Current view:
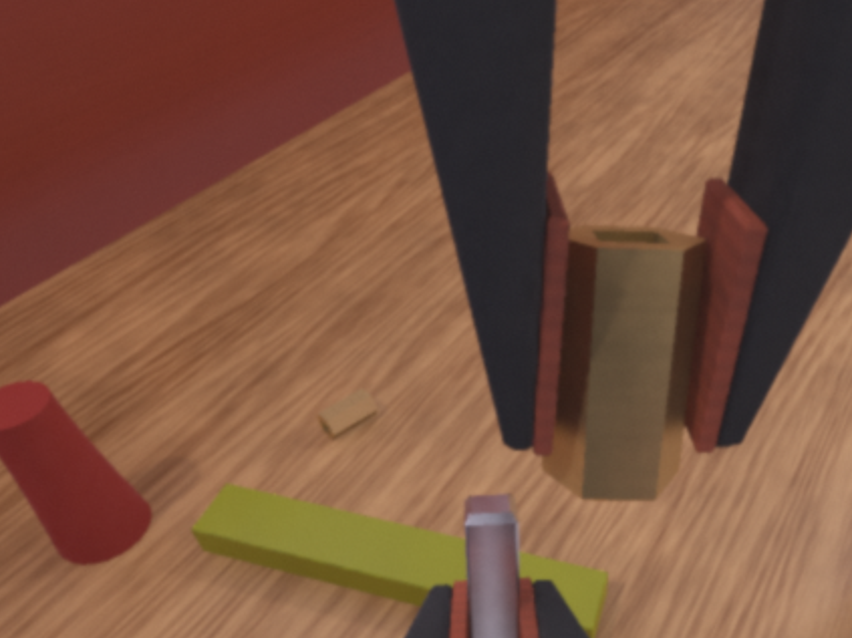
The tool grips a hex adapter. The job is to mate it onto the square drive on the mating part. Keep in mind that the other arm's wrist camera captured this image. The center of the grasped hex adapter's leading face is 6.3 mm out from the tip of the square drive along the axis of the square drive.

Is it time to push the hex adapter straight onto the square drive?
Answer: No. Twist the hex adapter 3° anticlockwise, as seen from its tail end. Shift the hex adapter 13.8 mm to the left and 4.0 mm away from the viewer. Then push it straight on.
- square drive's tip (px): [490, 503]
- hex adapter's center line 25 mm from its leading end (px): [629, 243]
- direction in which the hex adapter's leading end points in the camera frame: [-0.04, 0.91, 0.42]
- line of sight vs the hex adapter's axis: 63°
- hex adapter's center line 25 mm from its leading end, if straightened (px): [621, 242]
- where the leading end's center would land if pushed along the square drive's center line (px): [608, 522]
